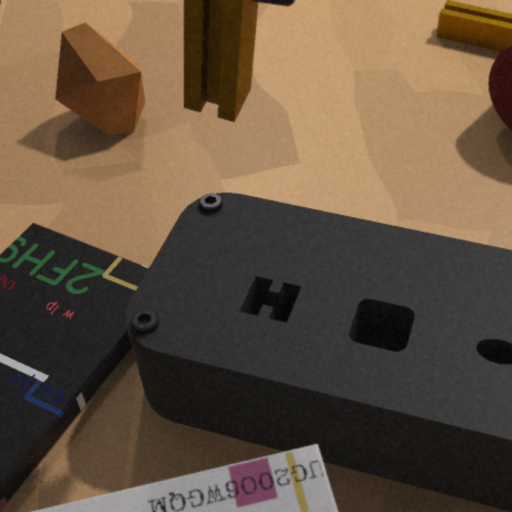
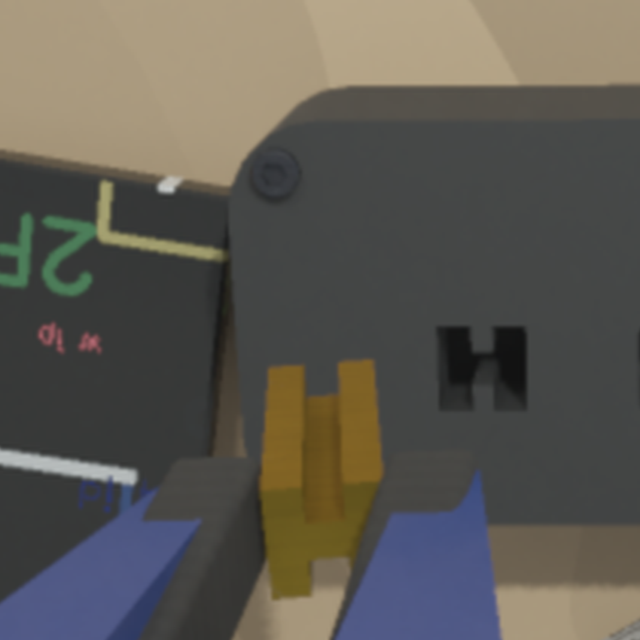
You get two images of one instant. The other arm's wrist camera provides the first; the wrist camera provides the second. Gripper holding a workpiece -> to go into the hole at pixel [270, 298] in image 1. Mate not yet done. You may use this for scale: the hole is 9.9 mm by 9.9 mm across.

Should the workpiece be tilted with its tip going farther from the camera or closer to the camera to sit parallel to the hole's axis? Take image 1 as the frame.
closer

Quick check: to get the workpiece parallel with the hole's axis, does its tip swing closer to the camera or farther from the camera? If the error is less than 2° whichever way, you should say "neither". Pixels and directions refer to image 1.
closer

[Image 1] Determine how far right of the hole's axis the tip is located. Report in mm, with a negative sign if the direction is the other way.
-7

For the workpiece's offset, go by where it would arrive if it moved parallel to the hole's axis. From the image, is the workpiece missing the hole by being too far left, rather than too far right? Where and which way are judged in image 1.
Yes

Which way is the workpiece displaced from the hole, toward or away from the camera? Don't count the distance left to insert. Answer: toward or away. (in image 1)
away

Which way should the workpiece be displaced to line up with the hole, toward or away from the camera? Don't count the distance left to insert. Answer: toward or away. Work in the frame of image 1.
toward

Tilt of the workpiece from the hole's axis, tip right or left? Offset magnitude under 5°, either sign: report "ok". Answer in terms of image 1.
left

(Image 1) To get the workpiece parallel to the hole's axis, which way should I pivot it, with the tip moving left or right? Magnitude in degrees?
right, 7°
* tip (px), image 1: [217, 98]
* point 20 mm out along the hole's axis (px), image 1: [267, 228]
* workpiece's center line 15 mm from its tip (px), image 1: [221, 26]
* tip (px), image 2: [325, 411]
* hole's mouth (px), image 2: [482, 368]
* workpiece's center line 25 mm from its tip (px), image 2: [326, 526]
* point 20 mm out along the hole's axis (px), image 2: [469, 426]
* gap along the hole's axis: 41 mm
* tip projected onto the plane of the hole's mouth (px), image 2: [379, 296]
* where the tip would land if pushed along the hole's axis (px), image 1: [233, 258]
